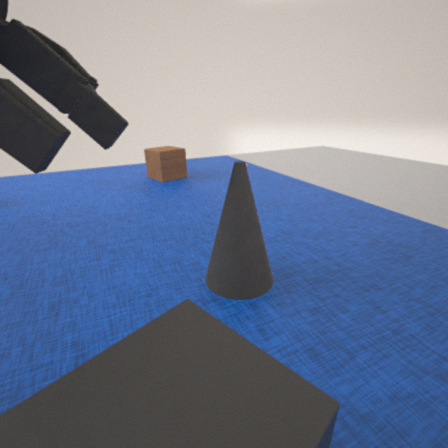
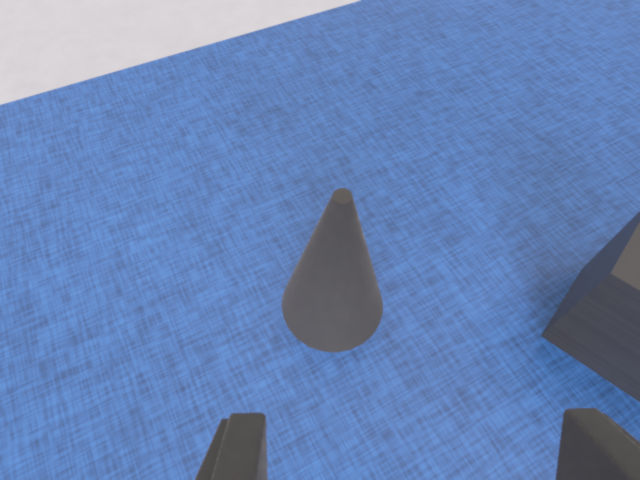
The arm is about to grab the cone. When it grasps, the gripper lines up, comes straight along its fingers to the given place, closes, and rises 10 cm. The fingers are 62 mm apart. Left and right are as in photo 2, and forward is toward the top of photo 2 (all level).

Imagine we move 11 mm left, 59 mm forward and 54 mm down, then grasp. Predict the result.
The fingers miss it, and close on air.

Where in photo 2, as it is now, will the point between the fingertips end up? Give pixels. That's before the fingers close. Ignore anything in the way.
[339, 310]
